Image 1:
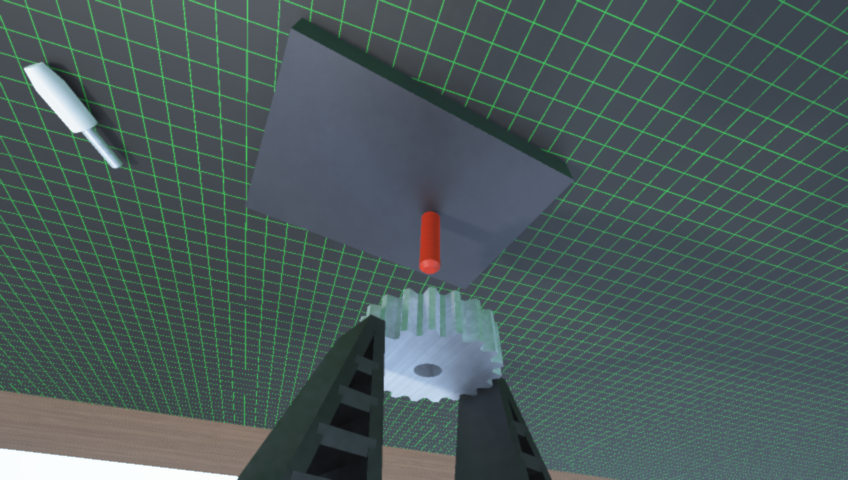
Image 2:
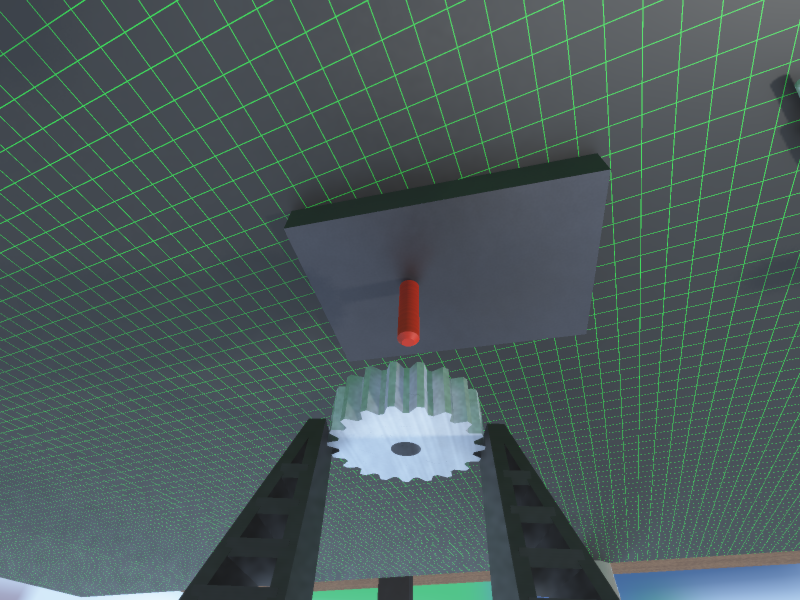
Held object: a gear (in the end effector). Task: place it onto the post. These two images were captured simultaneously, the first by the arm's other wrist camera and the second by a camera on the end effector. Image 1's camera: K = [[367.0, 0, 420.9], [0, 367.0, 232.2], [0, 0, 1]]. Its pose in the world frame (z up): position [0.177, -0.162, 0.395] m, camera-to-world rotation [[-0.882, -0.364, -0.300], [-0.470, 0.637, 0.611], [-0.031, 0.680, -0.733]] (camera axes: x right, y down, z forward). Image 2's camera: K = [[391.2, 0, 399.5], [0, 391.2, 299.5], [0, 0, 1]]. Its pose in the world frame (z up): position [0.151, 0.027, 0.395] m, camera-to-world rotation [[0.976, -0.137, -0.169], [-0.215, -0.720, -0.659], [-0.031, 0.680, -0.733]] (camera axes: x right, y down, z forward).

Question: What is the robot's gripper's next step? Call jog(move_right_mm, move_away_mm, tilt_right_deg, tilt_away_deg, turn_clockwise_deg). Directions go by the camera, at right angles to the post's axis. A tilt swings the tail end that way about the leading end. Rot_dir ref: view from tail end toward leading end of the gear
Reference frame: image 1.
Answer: jog(0.0, -0.1, 0, 0, 0)
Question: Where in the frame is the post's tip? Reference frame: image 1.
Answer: (429, 270)
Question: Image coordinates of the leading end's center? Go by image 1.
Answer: (428, 330)
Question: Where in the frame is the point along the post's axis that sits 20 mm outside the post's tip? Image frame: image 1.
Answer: (428, 316)
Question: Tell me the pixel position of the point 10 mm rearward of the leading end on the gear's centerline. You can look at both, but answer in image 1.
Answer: (428, 360)
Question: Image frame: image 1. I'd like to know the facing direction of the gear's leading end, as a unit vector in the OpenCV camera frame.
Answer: [0.03, -0.68, 0.73]
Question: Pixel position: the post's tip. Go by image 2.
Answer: (408, 342)
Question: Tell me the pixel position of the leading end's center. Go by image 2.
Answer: (406, 406)
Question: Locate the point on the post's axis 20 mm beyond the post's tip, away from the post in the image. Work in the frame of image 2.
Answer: (407, 392)
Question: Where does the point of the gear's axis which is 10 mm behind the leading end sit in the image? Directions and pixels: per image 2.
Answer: (406, 437)
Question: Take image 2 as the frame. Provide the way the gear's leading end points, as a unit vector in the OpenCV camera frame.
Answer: [0.03, -0.68, 0.73]
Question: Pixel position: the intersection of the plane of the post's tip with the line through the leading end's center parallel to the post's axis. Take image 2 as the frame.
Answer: (408, 342)
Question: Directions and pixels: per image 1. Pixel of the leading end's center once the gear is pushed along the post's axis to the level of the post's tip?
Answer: (429, 270)
